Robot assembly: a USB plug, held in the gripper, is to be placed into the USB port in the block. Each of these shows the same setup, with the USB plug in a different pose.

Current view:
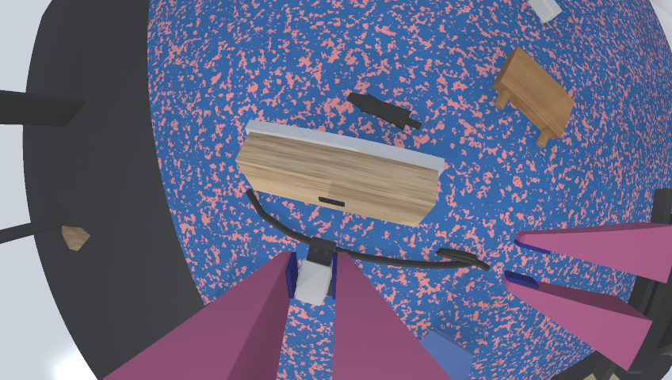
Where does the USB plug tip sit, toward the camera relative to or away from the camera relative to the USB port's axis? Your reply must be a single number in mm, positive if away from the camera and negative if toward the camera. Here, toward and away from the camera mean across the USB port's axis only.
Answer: -2.2
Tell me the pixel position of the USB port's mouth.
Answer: (331, 201)
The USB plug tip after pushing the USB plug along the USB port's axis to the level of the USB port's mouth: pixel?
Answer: (335, 201)

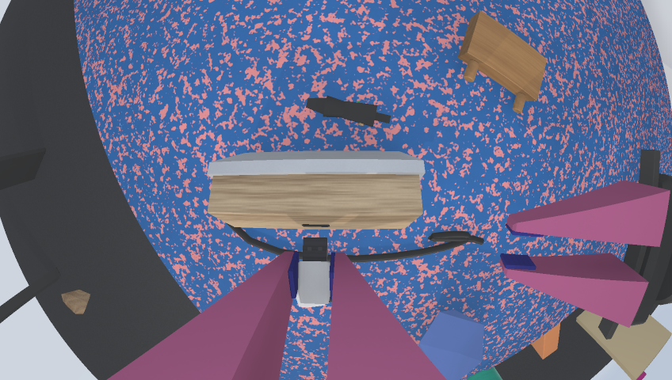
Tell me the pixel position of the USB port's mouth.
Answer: (315, 225)
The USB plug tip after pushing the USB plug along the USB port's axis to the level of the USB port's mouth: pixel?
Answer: (315, 225)

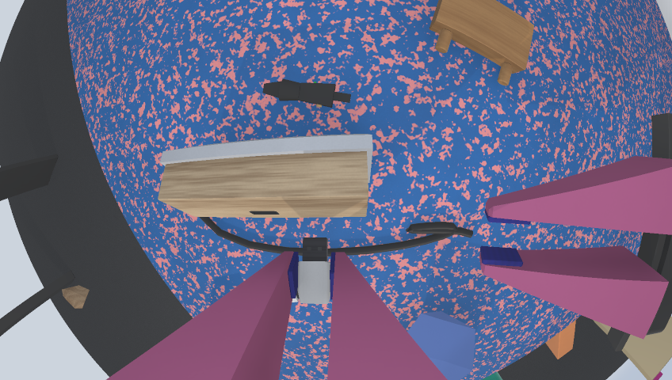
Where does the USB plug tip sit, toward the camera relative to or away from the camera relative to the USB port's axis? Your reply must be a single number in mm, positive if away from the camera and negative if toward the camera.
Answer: 7.0
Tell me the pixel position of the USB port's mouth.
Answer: (264, 212)
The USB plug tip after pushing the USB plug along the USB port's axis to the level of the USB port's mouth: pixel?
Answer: (315, 219)

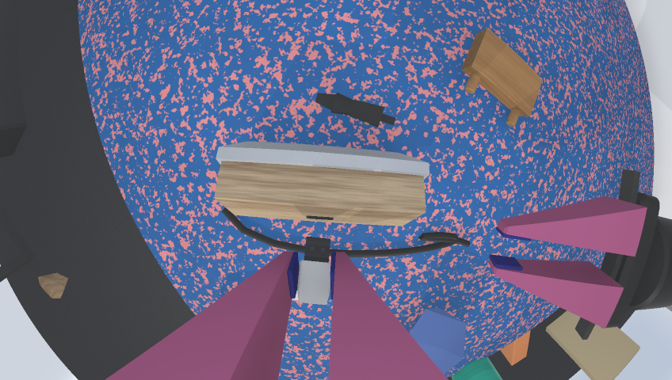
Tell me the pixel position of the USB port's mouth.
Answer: (319, 217)
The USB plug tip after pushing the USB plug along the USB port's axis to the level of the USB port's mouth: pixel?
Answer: (319, 217)

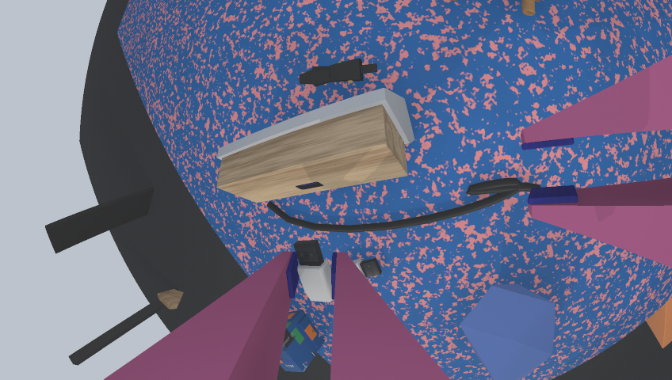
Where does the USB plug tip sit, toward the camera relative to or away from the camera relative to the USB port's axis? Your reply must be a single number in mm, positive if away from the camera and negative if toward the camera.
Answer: -1.2
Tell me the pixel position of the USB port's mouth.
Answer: (309, 185)
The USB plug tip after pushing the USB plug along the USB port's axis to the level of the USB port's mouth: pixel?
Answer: (307, 184)
